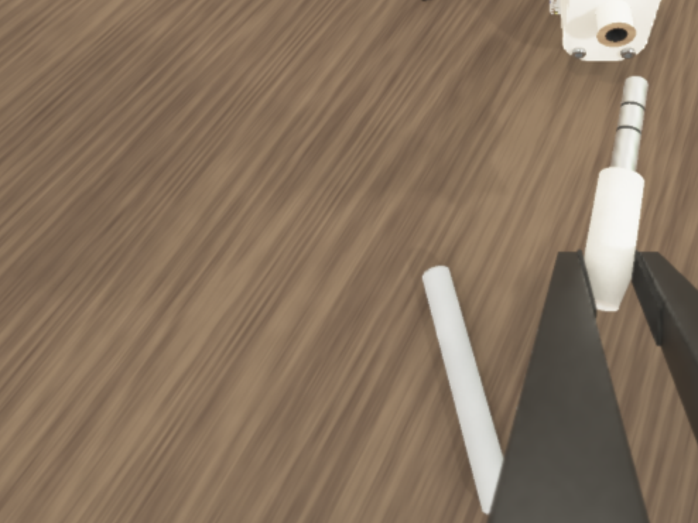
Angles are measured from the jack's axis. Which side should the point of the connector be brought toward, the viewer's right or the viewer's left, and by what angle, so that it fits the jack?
The viewer's left, 14°
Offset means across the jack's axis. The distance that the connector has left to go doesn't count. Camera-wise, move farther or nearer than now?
Nearer
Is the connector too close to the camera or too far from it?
Too far
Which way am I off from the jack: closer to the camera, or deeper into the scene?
Deeper into the scene.
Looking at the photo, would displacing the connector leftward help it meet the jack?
Yes
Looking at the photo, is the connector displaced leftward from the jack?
No
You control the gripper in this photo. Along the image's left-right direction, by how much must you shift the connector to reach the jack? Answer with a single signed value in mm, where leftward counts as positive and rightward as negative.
+3.8 mm
